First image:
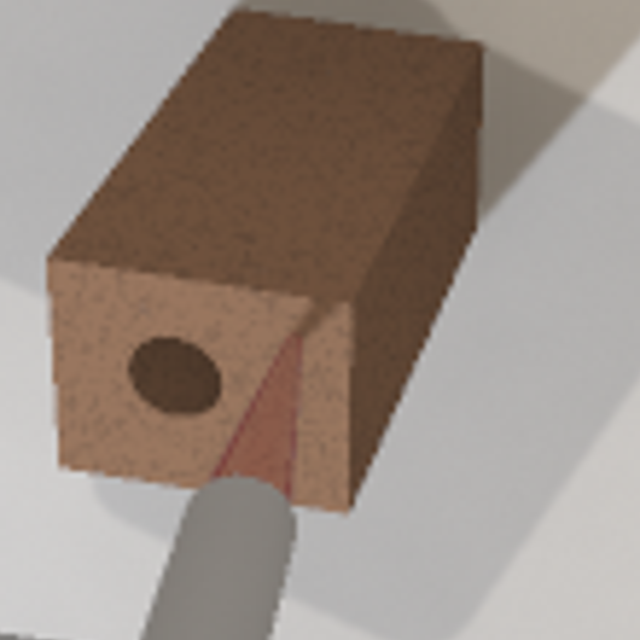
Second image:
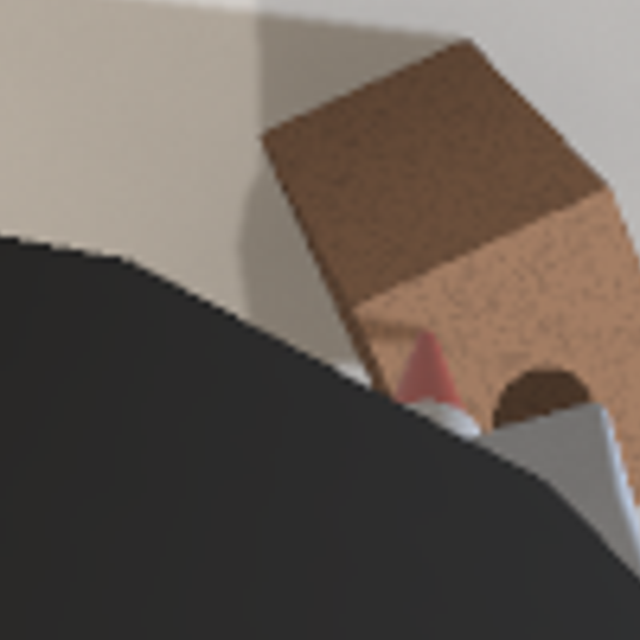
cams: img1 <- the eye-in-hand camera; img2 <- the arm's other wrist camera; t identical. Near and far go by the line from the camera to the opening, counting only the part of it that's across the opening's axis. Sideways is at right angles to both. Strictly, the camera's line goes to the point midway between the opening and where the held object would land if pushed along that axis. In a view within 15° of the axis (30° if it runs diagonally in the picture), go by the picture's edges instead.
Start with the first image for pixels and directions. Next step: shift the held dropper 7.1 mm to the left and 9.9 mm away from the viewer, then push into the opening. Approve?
Not yet. Swing the held dropper's tail end 5.0° to the left and 12.6° away from the viewer, pivoting on its tip. Then make that move, and push it straight in.
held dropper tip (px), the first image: x=294, y=340
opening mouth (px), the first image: x=175, y=377
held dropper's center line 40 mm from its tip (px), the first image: x=217, y=601
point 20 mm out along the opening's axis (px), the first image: x=86, y=525
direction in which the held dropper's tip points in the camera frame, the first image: [-0.04, -0.32, 0.95]
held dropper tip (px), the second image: x=426, y=337
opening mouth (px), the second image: x=543, y=416
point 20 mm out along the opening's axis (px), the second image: x=615, y=522
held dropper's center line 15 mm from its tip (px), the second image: x=426, y=393
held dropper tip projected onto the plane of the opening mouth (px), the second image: x=425, y=335
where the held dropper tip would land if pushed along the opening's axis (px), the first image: x=295, y=338
